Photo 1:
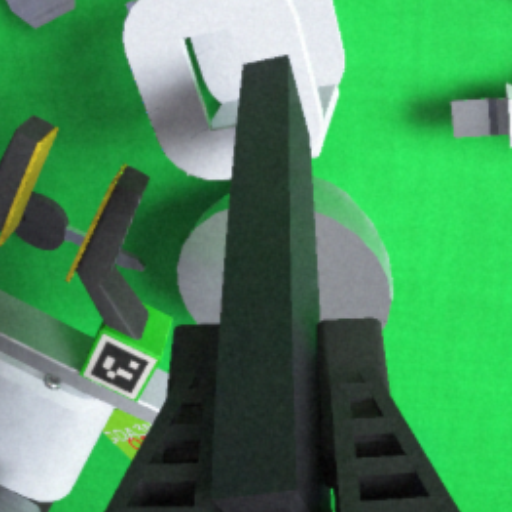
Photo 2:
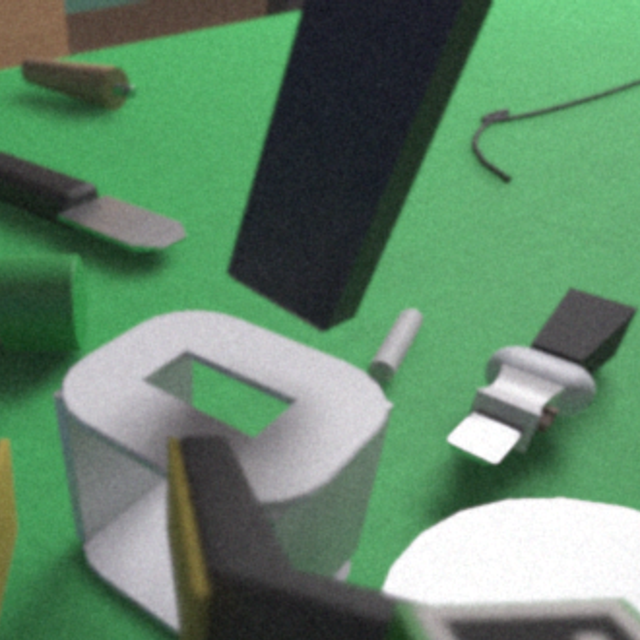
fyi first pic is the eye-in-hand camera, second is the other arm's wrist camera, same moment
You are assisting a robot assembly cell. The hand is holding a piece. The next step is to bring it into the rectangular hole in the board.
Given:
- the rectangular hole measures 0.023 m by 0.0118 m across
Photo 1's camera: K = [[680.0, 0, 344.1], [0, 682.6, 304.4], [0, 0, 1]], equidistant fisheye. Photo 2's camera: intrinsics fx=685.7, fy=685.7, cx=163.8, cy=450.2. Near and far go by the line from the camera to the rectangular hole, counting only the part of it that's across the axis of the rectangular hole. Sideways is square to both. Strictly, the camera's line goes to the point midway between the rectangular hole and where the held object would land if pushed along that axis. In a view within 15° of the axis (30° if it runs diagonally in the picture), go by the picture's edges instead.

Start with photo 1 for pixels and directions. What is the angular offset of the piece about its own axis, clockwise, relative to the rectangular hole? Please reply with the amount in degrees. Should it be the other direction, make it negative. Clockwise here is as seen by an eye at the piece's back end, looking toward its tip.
2
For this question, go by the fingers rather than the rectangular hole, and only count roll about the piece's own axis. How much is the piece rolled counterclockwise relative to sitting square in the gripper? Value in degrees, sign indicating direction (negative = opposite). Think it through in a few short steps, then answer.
Across its tip, its midline runs from (261, 102) to (293, 95)
Square in the fingers, that would run from (261, 99) to (294, 98)
So it's rolled about 12° counterclockwise
Answer: 12
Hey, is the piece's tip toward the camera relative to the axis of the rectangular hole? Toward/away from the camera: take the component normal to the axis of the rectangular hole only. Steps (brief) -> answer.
Photo 1: tip at (277, 99), rectangular hole at (219, 81)
Photo 2: tip at (287, 301), rectangular hole at (217, 389)
Let g be the gap along the axis, d the offset away from photo 1's camera, and s the offset to the right in photo 1
s ≈ 12.3 mm
In photo 1 it looks -3.8 mm out along the axis: 0.48 g + 0.87 d - 0.07 s = -3.8
In photo 2 it looks 14.7 mm out along the axis: 0.81 g - 0.59 d + 0.09 s = 14.7
Solving: g = 10.2 mm, d = -9.0 mm
Answer: yes
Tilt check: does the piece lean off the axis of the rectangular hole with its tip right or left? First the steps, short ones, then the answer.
Tip at (277, 99)
50 mm back along its center line: (276, 281)
If it were straight, that would be at (205, 247)
The difference has a component of 79.3 px right
At about 6.91 px/mm, that's 79.3 / 6.91 = 11.5 mm
Its back end leans asin(11.5 / 50) = 13° that way, so its tip points left
Answer: left
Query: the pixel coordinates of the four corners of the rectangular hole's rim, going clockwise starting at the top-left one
(179, 39), (230, 27), (258, 123), (210, 131)
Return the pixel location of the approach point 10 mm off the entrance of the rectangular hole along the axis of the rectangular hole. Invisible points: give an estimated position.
(206, 100)
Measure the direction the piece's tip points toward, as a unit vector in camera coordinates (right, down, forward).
[-0.07, -0.75, 0.66]
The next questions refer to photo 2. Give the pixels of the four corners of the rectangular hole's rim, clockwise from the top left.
(140, 379), (186, 349), (298, 399), (254, 437)
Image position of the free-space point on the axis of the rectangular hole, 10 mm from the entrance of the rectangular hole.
(219, 336)
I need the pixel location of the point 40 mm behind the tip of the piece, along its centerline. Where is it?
(388, 20)
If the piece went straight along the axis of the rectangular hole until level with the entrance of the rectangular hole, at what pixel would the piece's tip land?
(281, 354)
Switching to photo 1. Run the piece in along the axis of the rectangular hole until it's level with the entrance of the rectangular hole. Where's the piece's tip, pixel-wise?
(287, 79)
